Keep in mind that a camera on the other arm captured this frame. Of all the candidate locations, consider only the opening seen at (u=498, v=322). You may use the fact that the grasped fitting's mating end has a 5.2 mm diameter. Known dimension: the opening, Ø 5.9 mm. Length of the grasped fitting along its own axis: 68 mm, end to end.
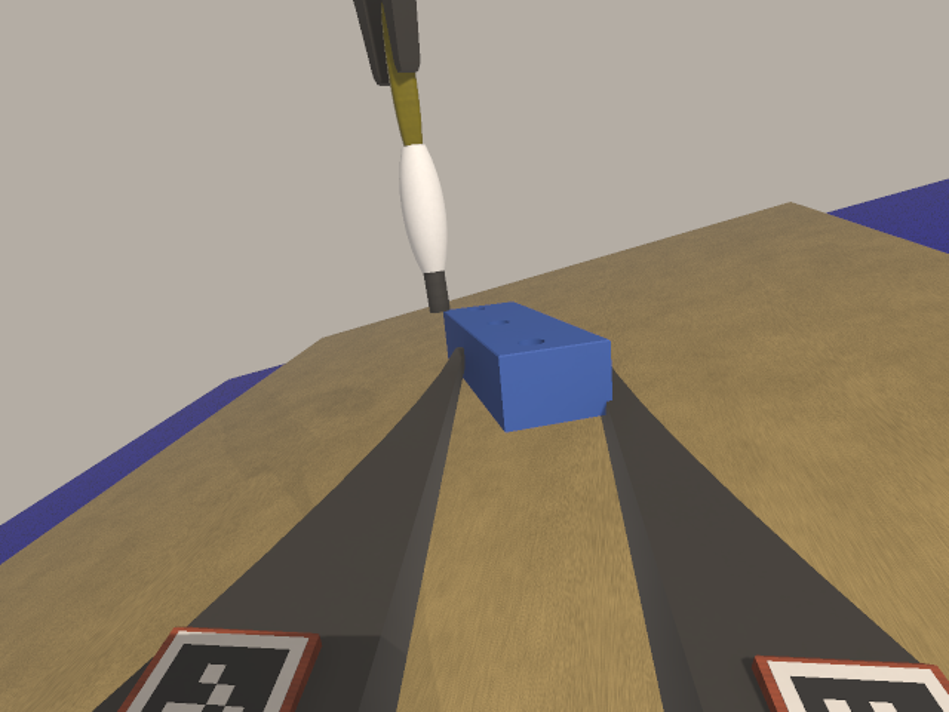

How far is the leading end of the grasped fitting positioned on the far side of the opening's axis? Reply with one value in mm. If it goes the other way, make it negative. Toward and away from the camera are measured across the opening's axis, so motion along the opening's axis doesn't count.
-5.5
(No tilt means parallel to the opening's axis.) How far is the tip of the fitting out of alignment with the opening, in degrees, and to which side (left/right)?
3 degrees, right
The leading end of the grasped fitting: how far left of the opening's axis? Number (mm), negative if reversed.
14.4
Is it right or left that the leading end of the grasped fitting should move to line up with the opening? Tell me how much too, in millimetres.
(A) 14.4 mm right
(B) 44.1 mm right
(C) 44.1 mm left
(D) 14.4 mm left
A
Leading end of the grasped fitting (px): [440, 311]
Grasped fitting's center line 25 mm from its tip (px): [423, 208]
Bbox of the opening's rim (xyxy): [486, 320, 509, 324]
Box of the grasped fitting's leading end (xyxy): [429, 309, 450, 313]
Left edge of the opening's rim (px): [486, 323]
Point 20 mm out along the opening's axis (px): [491, 244]
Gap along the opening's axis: 5.3 mm
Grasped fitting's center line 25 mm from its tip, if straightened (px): [428, 207]
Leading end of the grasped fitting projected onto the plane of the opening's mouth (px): [442, 332]
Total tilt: 3°
